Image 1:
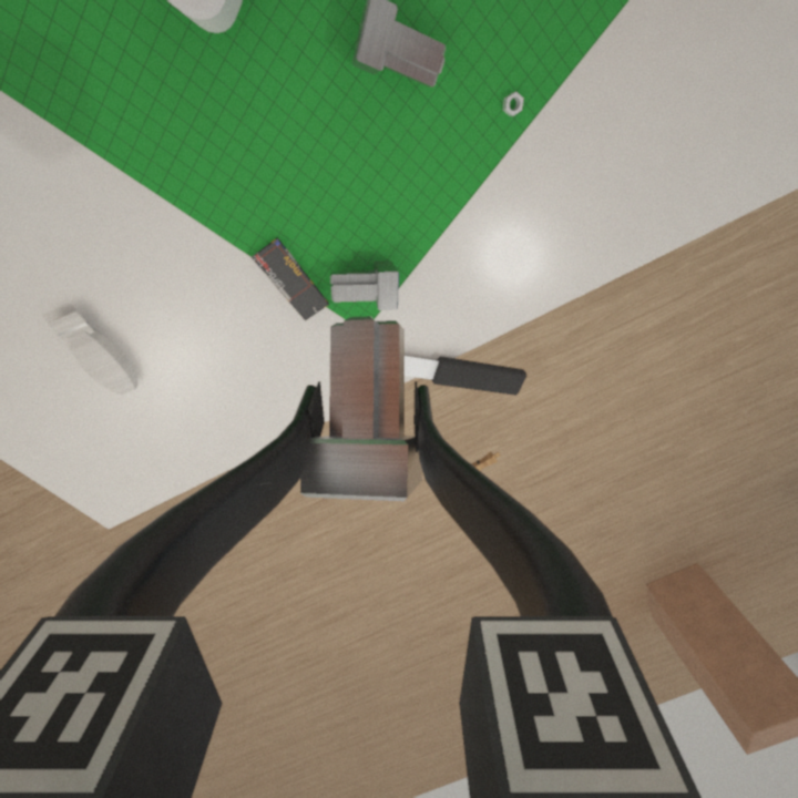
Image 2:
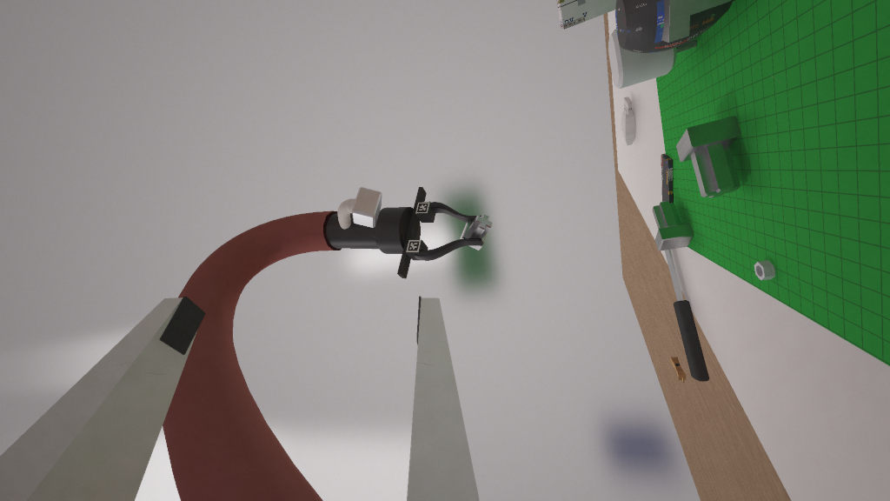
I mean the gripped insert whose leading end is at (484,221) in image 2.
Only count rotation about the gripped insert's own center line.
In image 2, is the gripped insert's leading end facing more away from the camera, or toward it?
Toward
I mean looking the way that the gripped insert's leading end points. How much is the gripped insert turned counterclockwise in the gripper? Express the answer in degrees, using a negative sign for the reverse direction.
11
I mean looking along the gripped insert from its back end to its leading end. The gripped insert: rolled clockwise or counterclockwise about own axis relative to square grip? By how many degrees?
Counterclockwise, 11°
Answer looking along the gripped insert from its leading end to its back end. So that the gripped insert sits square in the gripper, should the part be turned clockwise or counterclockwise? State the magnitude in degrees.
Counterclockwise, 11°
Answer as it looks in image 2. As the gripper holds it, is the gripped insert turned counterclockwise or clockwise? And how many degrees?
Clockwise, 11°
